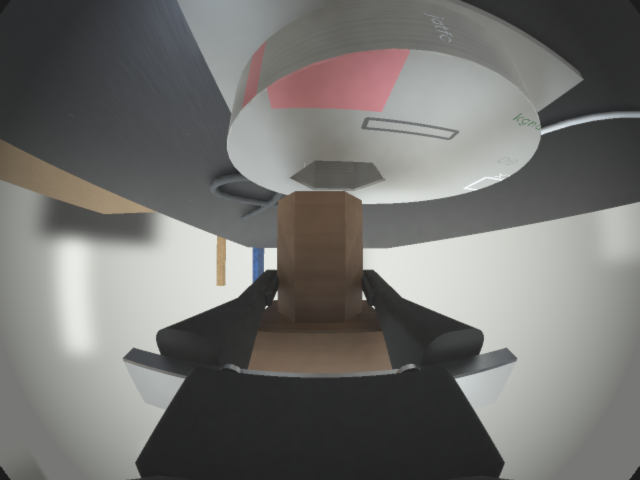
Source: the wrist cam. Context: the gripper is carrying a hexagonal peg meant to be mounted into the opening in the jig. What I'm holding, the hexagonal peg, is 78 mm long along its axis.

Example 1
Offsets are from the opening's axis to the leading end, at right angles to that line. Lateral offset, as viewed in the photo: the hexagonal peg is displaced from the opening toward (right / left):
Left

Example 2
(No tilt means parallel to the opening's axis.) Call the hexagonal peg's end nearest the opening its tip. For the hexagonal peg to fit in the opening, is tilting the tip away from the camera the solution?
Yes

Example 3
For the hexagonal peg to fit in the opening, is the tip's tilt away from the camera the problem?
No
